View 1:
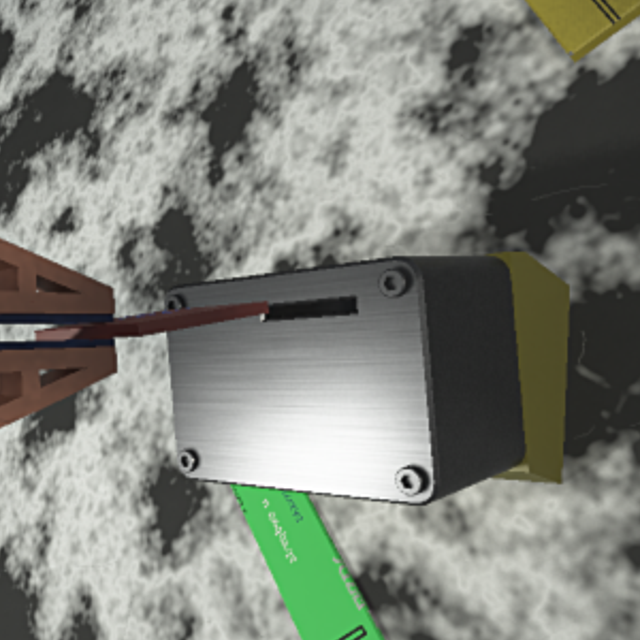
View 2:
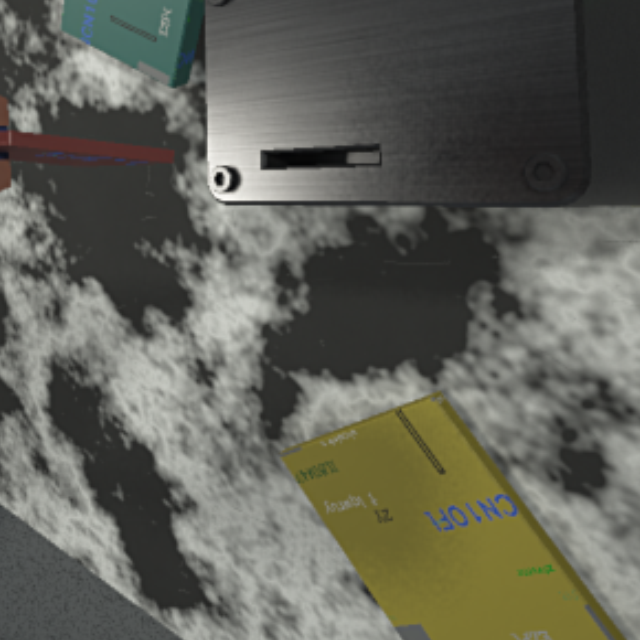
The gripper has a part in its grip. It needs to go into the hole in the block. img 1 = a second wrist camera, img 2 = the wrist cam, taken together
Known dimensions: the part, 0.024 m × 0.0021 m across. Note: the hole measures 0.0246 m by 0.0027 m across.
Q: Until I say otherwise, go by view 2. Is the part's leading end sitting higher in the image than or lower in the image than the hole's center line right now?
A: Lower
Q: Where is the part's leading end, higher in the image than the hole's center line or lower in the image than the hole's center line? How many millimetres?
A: Lower, 2 mm
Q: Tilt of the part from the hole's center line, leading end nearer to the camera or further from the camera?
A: Nearer
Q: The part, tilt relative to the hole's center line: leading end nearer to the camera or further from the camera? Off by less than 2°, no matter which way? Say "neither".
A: Nearer
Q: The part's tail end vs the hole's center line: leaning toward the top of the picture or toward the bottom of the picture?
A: Up
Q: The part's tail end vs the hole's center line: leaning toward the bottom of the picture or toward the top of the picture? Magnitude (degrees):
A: Up, 3°
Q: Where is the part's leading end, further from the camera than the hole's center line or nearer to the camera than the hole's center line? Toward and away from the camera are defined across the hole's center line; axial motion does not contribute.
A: Further
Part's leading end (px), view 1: (213, 311)
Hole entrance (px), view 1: (306, 309)
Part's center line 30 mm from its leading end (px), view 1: (92, 331)
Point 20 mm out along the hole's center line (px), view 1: (249, 314)
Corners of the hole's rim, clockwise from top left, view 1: (261, 307), (354, 298), (355, 311), (262, 318)
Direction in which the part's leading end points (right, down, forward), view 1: [0.71, -0.12, 0.70]
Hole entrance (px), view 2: (317, 157)
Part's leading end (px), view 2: (124, 159)
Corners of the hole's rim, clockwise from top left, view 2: (263, 153), (377, 147), (377, 162), (263, 166)
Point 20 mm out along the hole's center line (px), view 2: (251, 154)
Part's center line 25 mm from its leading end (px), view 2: (3, 146)
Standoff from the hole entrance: 42 mm
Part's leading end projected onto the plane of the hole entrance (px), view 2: (274, 164)
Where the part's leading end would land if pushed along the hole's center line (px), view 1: (343, 301)
